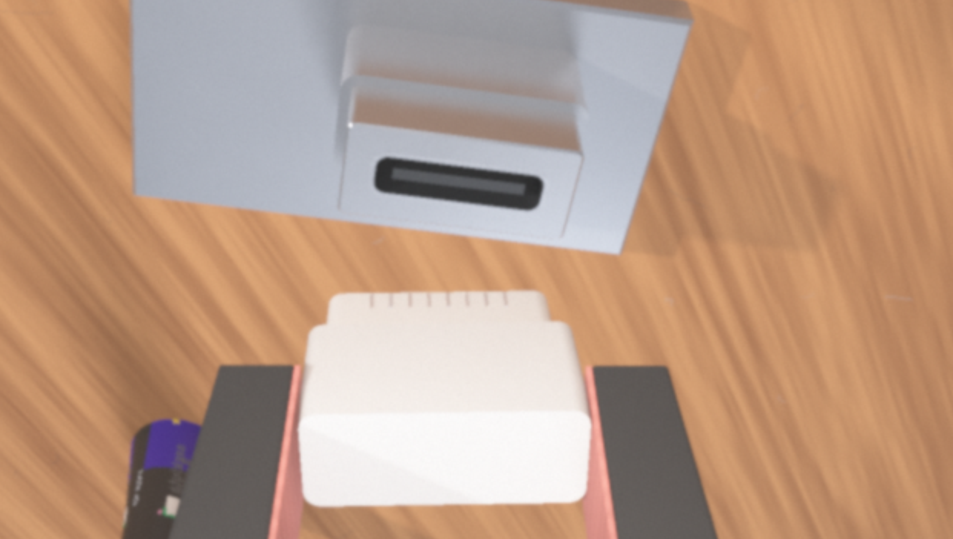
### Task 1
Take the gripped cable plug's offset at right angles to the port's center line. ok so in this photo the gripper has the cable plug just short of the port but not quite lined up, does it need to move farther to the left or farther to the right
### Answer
farther to the right
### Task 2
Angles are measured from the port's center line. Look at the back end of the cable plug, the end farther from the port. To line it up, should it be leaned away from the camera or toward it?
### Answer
Away
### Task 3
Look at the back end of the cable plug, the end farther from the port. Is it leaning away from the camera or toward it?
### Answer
Toward it
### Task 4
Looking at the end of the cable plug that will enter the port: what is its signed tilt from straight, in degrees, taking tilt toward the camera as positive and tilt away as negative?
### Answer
-9°
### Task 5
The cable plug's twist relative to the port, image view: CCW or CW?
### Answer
CCW
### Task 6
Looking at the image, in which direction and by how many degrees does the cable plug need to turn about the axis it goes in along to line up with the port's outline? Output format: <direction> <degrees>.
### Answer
clockwise 9
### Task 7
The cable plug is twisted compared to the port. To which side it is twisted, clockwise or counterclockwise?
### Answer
Counterclockwise
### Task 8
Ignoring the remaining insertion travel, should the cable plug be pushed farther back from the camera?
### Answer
Yes.
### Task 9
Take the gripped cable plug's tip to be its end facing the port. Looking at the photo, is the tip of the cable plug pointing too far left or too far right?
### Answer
It's pointing too far left.
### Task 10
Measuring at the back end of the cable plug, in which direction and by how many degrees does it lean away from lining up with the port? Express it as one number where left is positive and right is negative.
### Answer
-2°
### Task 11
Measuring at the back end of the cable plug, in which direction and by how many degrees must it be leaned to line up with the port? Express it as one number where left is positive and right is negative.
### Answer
+2°
